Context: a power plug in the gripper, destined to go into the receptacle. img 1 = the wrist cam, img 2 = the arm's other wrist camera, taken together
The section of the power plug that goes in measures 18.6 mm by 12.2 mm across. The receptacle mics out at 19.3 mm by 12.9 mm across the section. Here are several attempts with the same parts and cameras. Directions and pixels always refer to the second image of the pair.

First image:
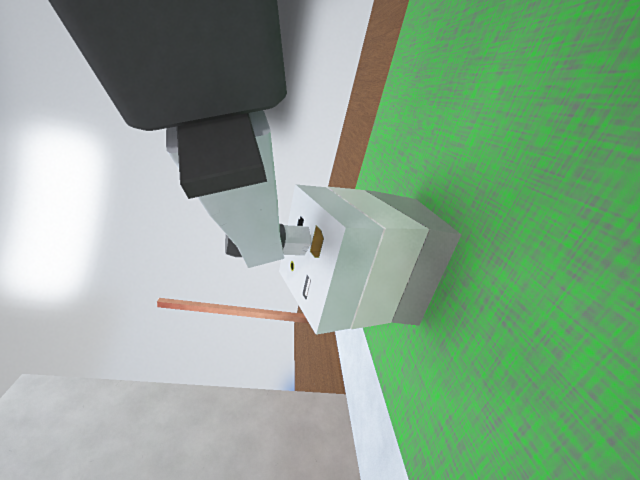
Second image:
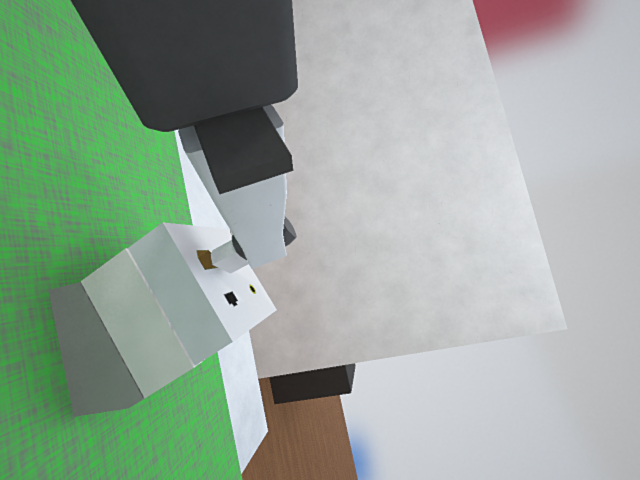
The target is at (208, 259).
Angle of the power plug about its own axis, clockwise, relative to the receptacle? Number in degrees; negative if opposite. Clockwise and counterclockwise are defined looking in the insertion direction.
25
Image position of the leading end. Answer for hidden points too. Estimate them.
(220, 261)

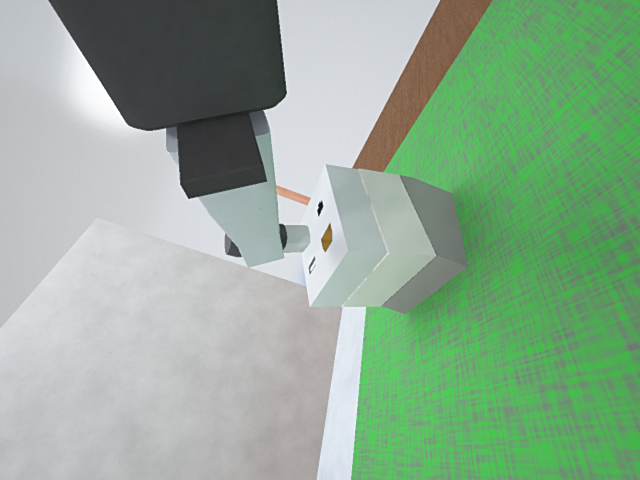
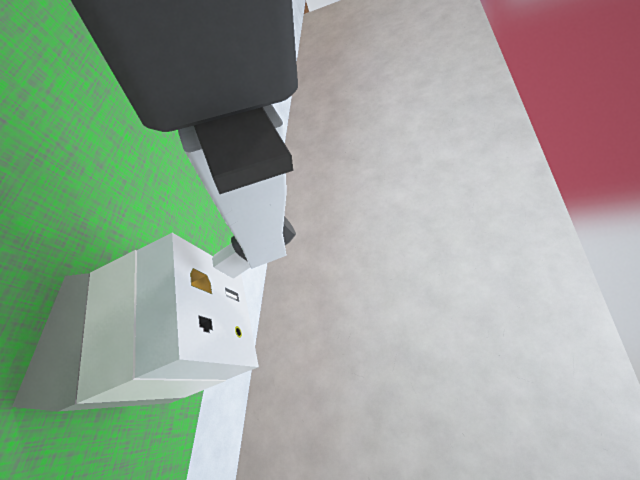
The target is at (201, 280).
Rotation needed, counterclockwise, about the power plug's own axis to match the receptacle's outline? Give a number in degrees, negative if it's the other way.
7
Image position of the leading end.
(222, 266)

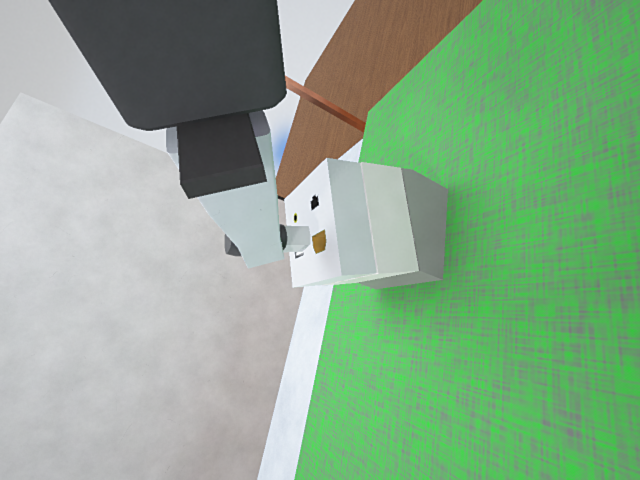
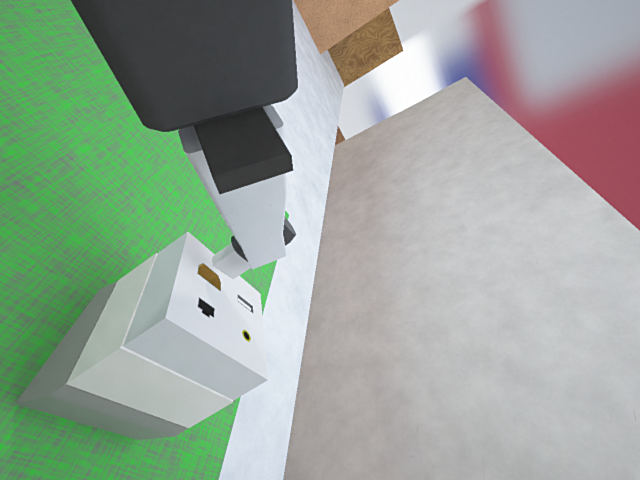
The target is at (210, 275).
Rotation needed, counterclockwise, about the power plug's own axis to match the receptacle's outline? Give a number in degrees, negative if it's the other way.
-10
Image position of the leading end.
(222, 266)

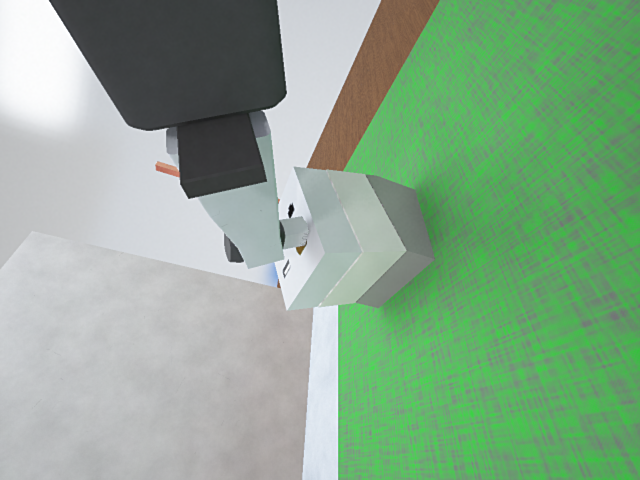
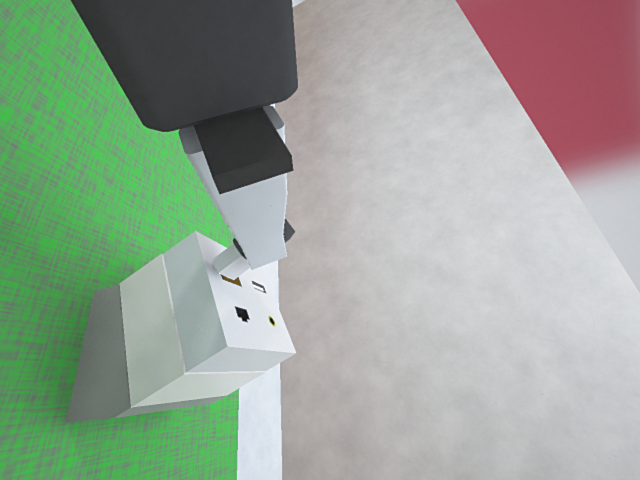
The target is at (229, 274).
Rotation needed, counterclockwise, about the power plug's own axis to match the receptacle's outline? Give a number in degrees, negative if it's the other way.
-7
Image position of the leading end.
(221, 269)
